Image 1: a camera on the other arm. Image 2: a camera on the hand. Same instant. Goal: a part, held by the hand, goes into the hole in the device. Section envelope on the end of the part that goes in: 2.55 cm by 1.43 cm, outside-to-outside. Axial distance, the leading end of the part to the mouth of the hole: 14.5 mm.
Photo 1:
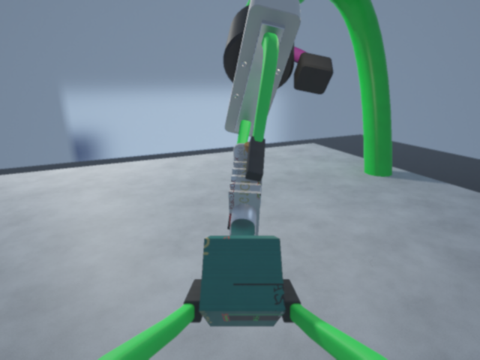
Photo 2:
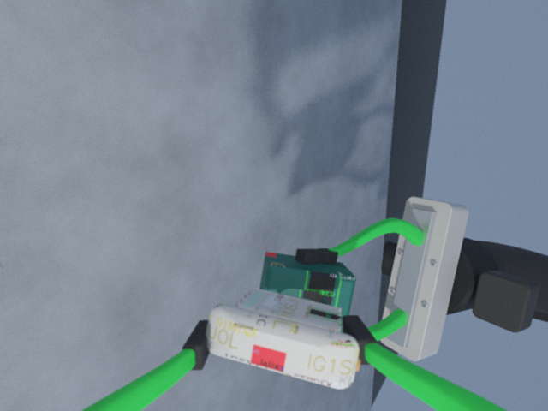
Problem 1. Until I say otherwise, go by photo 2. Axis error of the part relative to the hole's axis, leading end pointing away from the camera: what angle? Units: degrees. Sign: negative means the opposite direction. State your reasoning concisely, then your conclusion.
Leading end at x=295, y=309
50 mm back along its center line: x=277, y=348
If it were straight, that would be at x=313, y=366
The difference has a component of 26.3 px towards the camera
At about 2.55 px/mm, that's 26.3 / 2.55 = 10.3 mm
Its rear end leans asin(10.3 / 50) = 12° that way, so its leading end points away from the camera
=> +12
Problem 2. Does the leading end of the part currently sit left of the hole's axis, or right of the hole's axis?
left
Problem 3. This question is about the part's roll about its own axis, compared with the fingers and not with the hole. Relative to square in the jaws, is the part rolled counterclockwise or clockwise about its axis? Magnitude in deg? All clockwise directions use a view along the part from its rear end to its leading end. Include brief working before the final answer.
Across its leading end, its midline runs from x=272, y=304 to x=318, y=315
Square in the fingers, that would run from x=272, y=309 to x=318, y=310
So it's rolled about 12° clockwise
=> 12° clockwise
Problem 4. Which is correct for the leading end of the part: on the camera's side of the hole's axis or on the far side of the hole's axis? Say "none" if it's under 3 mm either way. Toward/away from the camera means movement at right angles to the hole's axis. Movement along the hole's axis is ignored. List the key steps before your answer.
Photo 2: leading end at x=295, y=309, hole at x=301, y=305
Photo 1: leading end at x=242, y=232, hole at x=237, y=254
Let g be the gap along the axis, d the offset away from photo 2's camera, and s the offset to the right in photo 2
s ≈ -3.7 mm
In photo 2 it looks 0.9 mm out along the axis: 0.41 g + 0.91 d + 0.02 s = 0.9
In photo 1 it looks 11.9 mm out along the axis: 0.95 g + 0.15 d + 0.28 s = 11.9
Solving: g = 14.5 mm, d = -5.5 mm
=> camera's side
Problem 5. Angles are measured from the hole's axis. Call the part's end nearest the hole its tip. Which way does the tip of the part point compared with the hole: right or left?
Right
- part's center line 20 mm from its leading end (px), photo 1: x=245, y=207
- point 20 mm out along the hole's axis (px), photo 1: x=237, y=219
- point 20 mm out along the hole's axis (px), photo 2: x=307, y=321
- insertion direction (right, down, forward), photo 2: [-0.08, -0.11, 0.99]
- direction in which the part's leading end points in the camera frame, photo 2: [0.19, 0.02, 0.98]
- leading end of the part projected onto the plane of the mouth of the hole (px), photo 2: x=291, y=298
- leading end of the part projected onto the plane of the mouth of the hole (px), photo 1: x=243, y=257
